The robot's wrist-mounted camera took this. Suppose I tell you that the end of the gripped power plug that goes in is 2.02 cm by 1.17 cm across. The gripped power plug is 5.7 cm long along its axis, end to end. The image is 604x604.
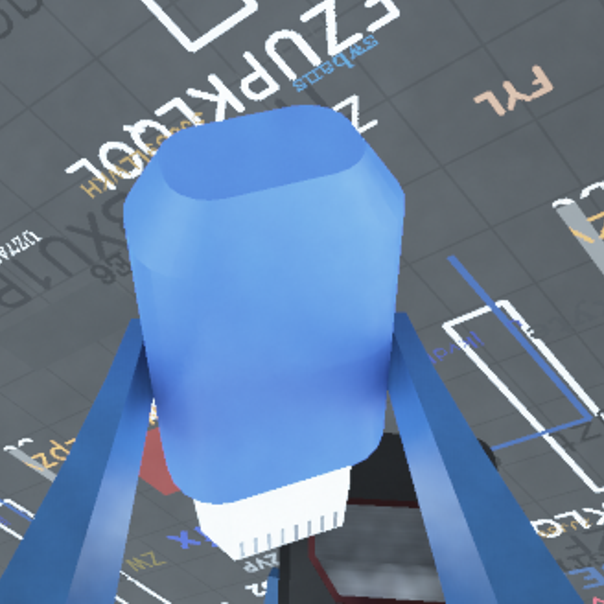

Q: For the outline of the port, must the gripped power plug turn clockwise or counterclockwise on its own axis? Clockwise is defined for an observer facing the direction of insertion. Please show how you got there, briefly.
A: Across its leading end, its midline runs from (199, 522) to (345, 476)
Matched to the port, that would run from (197, 494) to (352, 503)
So it's rolled about 21° counterclockwise
Answer: Clockwise
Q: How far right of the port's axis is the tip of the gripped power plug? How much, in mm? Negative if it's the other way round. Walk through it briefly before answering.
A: Leading end at (274, 499), port at (390, 550)
Gap along the axis ≈ 11.2 mm
Pushed straight in, it lands at (275, 543)
Its miss has a component of 115.5 px left
Scale that way ≈ 7.41 px/mm
Offset = 115.5 / 7.41 = 15.6 mm
Answer: -15.6
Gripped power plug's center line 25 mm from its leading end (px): (269, 375)
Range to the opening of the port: 12.1 cm
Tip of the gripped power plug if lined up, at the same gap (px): (396, 505)
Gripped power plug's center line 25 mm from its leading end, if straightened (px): (269, 375)
